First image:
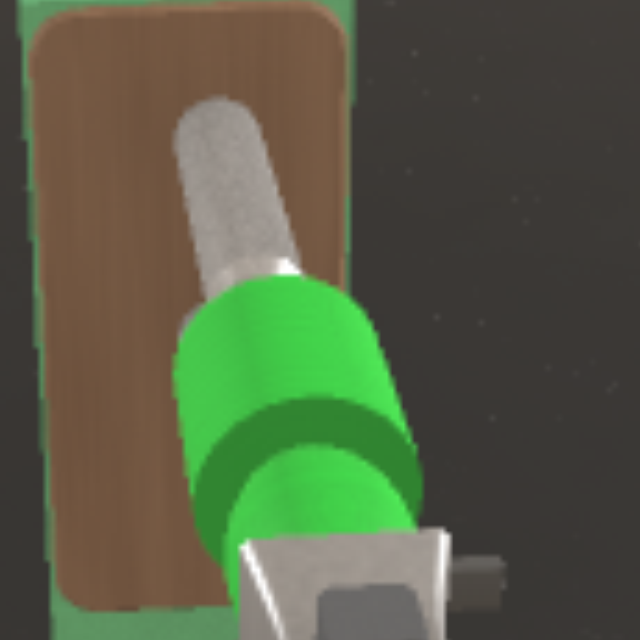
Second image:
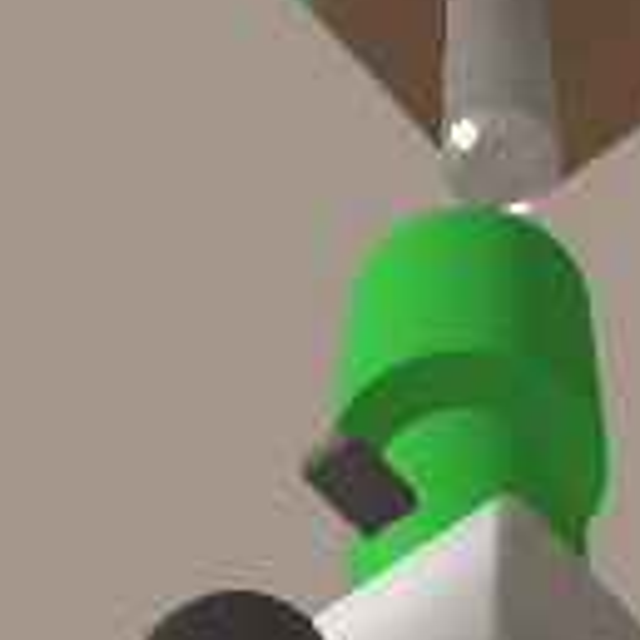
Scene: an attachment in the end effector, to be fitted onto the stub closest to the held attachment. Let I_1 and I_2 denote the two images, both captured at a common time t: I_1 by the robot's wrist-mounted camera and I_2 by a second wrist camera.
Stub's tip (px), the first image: x=259, y=308
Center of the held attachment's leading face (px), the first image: x=277, y=368
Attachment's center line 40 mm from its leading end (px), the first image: x=334, y=610
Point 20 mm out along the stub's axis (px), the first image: x=282, y=400
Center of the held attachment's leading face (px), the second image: x=467, y=314
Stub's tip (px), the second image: x=501, y=169
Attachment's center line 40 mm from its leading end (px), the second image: x=467, y=613
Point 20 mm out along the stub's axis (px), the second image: x=505, y=266
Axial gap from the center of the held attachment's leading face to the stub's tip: 21.9 mm
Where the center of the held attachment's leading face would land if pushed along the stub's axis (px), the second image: x=468, y=203
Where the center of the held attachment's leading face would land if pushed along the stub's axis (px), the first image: x=252, y=269
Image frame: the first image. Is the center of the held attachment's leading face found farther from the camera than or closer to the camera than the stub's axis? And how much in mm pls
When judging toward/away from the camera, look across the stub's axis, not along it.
Closer, 4.6 mm
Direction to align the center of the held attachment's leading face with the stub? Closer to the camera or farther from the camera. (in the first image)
Farther
